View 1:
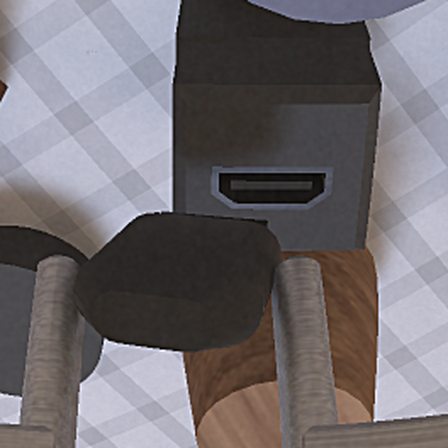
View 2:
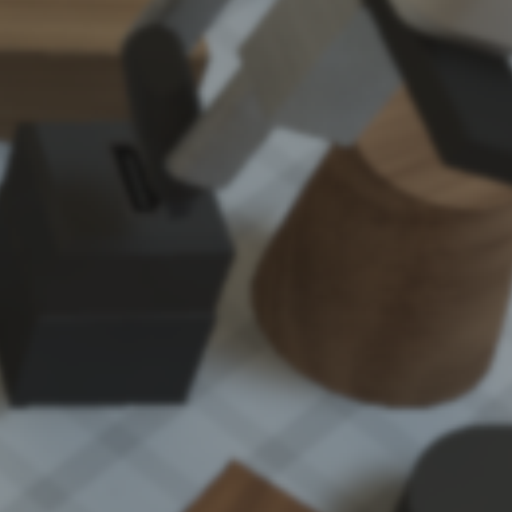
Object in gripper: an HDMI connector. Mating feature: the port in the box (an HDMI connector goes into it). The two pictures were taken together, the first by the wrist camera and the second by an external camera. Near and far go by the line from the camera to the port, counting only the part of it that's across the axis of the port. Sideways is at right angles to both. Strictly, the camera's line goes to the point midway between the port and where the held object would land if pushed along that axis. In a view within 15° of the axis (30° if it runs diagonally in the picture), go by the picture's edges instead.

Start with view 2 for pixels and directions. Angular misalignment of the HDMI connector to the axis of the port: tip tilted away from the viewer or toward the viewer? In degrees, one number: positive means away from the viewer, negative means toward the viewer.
18
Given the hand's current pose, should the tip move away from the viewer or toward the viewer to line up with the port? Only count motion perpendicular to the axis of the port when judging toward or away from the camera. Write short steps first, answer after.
View 2: tip at [174, 179], port at [137, 178]
View 1: tip at [214, 231], port at [271, 188]
Let g be the gap along the axis, d the offset away from view 2's camera, and s the offset to the right in view 2
s ≈ 5.1 mm
In view 2 it looks 1.6 mm out along the axis: 0.72 g + 0.7 d = 1.6
In view 1 it looks -7.8 mm across the axis (right is positive): 0.84 d - 0.54 s = -7.8
Solving: g = 8.1 mm, d = -6.0 mm
Answer: away
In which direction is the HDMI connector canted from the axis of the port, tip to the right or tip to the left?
right
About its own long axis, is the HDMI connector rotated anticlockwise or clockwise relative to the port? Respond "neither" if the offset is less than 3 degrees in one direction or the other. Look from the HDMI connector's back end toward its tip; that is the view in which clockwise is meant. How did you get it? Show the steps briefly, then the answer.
Across its tip, its midline runs from [159, 182] to [189, 175]
Matched to the port, that would run from [159, 182] to [189, 175]
So it's rolled about 0°
Answer: neither
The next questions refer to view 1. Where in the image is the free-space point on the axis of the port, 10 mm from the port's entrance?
[274, 229]
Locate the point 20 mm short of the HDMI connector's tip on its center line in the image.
[182, 278]
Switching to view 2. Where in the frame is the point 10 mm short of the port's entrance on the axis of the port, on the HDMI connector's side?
[152, 134]
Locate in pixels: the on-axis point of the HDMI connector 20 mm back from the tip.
[165, 109]
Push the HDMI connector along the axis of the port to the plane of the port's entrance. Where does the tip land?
[161, 215]
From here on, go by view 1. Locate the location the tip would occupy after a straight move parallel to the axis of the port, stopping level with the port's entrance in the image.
[215, 198]
